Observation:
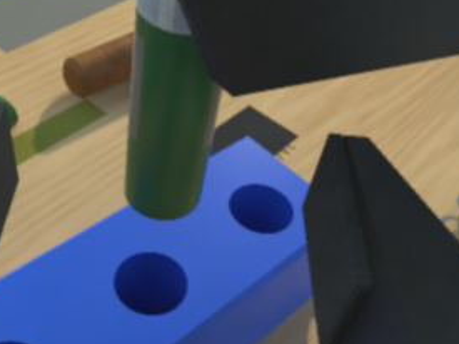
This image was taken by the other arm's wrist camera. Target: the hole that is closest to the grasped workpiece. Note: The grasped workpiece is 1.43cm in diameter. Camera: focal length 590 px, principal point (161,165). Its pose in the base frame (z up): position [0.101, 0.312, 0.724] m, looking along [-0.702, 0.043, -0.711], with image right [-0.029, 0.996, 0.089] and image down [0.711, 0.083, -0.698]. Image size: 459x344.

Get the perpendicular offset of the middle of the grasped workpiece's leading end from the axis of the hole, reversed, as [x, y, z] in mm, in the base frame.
[-0.1, 0.2, 0.0]

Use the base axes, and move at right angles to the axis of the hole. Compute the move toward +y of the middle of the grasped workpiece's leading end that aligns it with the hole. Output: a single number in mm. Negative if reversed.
0.2

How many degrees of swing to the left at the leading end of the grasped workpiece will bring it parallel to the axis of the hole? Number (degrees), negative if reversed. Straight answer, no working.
0.0

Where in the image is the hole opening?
(150,282)

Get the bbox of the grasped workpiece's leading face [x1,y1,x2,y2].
[123, 164, 200, 222]

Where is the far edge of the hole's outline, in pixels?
(155,252)

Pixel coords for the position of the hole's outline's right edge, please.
(188,287)

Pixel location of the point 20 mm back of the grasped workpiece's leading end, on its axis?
(173,109)

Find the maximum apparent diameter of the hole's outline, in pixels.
75

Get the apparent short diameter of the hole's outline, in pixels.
63

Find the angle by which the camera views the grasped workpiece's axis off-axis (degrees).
42.1

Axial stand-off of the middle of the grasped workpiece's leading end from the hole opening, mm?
30.3 mm

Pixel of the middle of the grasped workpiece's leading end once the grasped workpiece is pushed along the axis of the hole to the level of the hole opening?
(150,282)

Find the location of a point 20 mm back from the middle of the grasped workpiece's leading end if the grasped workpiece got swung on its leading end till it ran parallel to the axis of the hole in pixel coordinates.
(173,109)

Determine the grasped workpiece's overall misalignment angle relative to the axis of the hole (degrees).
0.0
